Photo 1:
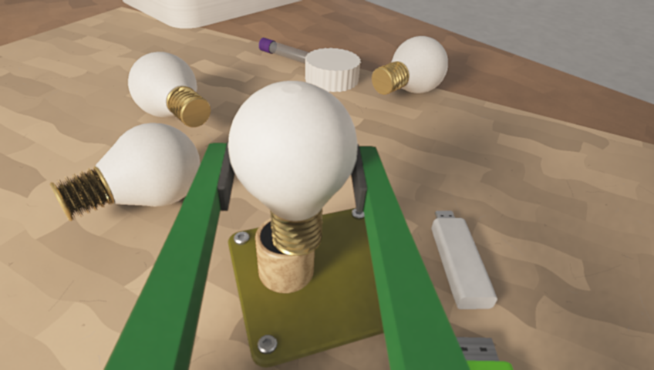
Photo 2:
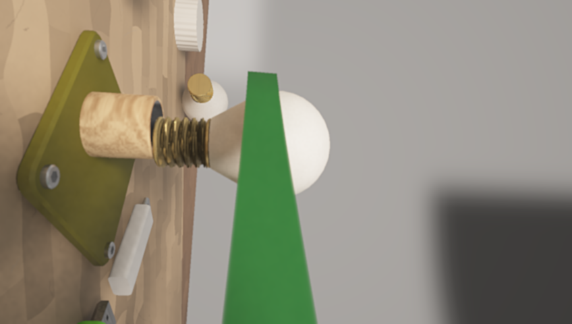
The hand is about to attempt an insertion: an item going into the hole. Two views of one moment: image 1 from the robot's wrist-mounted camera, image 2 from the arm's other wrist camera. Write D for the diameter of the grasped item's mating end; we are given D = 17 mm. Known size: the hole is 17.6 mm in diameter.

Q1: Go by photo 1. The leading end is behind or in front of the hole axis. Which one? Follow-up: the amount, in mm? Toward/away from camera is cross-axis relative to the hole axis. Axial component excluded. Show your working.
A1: Photo 1: leading end at (297, 238), hole at (285, 234)
Photo 2: leading end at (158, 141), hole at (157, 127)
Let g be the gap along the axis, d the offset away from photo 1's camera, and s the offset to the right in photo 1
s ≈ 4.1 mm
In photo 1 it looks -1.3 mm out along the axis: 0.68 g + 0.73 d - 0.02 s = -1.3
In photo 2 it looks 0.6 mm out along the axis: 0.97 g + 0.19 d + 0.14 s = 0.6
Solving: g = 0.4 mm, d = -2.1 mm
Answer: In front, 2.1 mm
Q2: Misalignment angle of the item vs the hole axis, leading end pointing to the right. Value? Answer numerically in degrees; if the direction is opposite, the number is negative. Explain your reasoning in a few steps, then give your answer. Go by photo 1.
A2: Leading end at (297, 238)
50 mm back along its center line: (292, 108)
If it were straight, that would be at (298, 108)
The difference has a component of 5.8 px to the left
At about 3.83 px/mm, that's 5.8 / 3.83 = 1.5 mm
Its back end leans asin(1.5 / 50) = 2° that way, so its leading end points to the right
Answer: +2
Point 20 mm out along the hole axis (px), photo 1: (284, 191)
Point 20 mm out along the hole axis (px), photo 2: (220, 131)
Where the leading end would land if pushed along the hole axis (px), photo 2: (157, 141)
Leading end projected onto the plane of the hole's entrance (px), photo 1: (297, 238)
